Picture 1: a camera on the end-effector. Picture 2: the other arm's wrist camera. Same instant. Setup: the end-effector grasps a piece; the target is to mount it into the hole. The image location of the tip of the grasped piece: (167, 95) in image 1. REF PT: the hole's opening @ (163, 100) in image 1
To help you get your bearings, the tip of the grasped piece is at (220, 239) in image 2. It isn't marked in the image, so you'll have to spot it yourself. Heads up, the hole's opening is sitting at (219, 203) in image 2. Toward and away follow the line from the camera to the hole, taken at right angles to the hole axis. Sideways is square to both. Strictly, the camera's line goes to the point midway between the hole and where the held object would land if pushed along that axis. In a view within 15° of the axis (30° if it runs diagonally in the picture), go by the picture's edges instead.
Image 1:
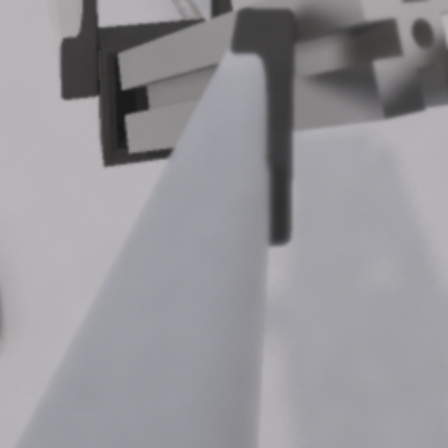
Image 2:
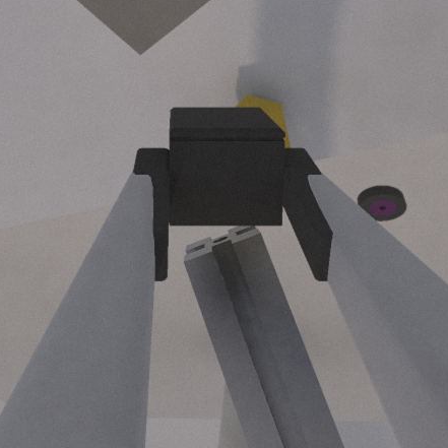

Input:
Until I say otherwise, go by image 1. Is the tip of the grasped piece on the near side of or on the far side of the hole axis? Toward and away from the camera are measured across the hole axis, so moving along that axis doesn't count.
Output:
Near side
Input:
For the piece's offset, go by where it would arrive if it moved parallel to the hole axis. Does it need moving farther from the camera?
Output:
Yes.
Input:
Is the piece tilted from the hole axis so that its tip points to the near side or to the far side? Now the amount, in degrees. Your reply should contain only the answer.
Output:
Far side, 10 degrees
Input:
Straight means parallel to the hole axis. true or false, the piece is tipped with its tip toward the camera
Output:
false
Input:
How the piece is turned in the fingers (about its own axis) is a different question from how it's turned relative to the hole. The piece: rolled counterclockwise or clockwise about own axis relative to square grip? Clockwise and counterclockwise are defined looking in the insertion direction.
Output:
Counterclockwise
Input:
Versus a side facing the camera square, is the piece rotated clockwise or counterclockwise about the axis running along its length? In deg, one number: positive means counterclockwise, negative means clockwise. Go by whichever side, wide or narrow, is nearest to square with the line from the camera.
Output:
-4
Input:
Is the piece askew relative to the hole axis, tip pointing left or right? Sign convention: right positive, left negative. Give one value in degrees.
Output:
-26
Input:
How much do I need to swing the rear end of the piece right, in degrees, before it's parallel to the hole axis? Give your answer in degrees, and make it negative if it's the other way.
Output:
-26
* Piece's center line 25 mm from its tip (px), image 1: (226, 81)
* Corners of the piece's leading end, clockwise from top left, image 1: (118, 53), (201, 43), (214, 135), (129, 153)
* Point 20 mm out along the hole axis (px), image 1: (175, 126)
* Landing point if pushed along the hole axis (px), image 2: (220, 208)
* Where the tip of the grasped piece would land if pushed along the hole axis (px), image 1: (162, 85)
